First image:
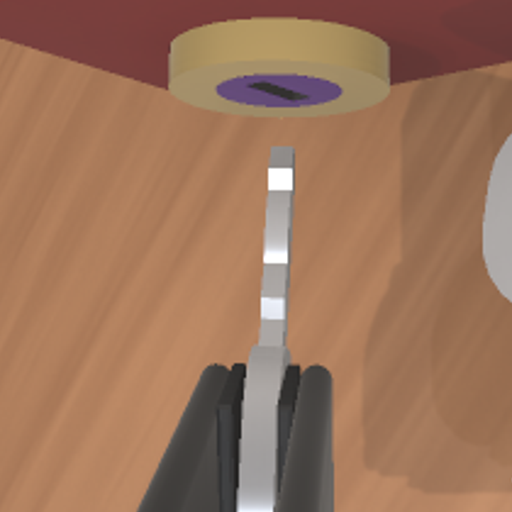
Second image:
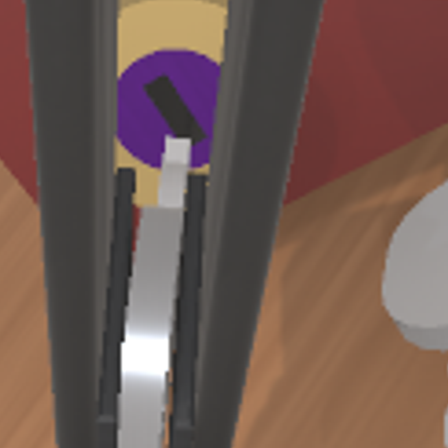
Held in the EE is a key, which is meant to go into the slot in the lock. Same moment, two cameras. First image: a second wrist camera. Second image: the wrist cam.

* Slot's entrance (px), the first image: (279, 91)
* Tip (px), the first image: (283, 149)
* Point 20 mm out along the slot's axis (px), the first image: (277, 269)
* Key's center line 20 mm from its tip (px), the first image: (273, 328)
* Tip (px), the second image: (177, 152)
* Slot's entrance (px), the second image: (175, 112)
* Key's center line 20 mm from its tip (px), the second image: (162, 265)
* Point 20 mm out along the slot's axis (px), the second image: (168, 224)
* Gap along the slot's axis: 6 mm
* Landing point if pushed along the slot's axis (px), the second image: (179, 118)
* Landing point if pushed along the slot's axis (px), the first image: (284, 92)
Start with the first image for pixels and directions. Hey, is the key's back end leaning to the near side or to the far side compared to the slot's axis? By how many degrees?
Near side, 1.5 deg
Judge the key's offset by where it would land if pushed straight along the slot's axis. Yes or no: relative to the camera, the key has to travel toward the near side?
Yes
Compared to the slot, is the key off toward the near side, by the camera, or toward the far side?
Toward the far side, 1 mm.
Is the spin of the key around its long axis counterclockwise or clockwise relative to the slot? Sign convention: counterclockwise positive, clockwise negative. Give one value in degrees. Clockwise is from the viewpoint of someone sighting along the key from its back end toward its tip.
-35.9
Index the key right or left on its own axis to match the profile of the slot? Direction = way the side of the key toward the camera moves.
Left
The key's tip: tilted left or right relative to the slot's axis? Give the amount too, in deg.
Right, 2.6 deg
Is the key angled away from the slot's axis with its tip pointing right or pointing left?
Right
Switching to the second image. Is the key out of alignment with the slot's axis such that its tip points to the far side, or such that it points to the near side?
Far side
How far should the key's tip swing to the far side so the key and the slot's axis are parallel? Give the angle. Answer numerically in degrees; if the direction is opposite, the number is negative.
-1.7
